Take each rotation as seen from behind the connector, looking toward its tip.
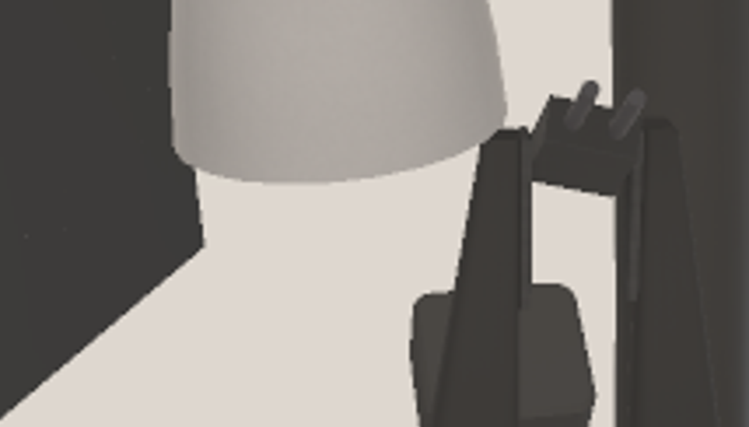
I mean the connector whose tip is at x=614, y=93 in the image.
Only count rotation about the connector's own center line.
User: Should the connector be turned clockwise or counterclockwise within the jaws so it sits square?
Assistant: Clockwise
